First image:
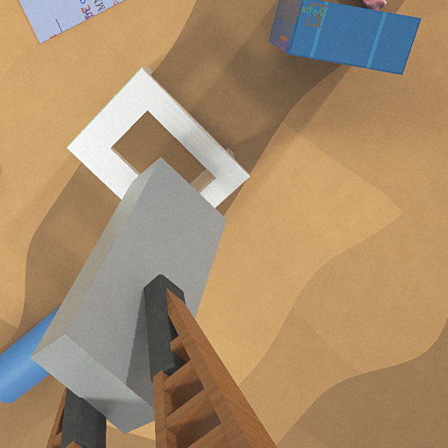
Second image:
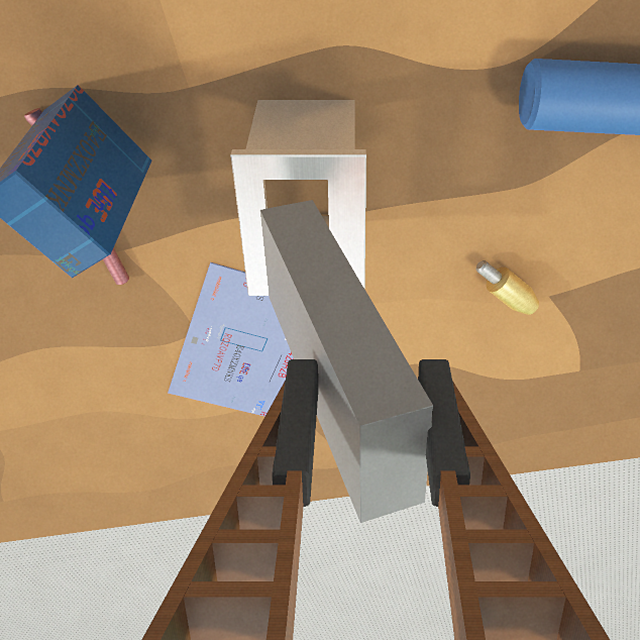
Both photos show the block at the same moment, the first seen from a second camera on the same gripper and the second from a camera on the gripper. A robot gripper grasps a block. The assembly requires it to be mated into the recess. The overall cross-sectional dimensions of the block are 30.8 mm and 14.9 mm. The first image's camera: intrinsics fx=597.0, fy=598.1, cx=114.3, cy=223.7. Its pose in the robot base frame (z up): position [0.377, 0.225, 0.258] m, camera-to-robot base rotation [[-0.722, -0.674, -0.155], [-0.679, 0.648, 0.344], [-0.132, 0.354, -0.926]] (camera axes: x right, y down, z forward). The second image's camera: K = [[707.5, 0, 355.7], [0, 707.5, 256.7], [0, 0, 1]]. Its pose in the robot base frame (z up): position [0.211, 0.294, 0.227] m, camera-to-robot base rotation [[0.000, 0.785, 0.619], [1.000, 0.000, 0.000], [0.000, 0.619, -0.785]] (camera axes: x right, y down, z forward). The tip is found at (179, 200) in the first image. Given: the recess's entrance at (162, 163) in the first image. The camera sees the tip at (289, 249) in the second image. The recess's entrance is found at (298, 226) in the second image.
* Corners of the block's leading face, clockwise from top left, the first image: (132, 181), (160, 156), (226, 219), (196, 240)
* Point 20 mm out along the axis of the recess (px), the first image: (159, 178)
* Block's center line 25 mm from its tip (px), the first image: (159, 244)
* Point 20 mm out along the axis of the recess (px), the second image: (294, 265)
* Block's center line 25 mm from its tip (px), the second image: (315, 302)
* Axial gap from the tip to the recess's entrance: 24 mm
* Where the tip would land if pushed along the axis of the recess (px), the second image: (295, 202)
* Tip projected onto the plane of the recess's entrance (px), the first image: (181, 179)
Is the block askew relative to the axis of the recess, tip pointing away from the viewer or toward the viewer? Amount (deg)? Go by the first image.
17° toward
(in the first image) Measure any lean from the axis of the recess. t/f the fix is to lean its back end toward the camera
true
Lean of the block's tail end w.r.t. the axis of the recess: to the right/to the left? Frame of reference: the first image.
Left
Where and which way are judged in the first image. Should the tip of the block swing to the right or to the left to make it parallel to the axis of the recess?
Left
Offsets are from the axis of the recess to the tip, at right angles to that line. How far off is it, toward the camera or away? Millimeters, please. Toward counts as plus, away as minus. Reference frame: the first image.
-5 mm
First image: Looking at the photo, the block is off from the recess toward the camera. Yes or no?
No
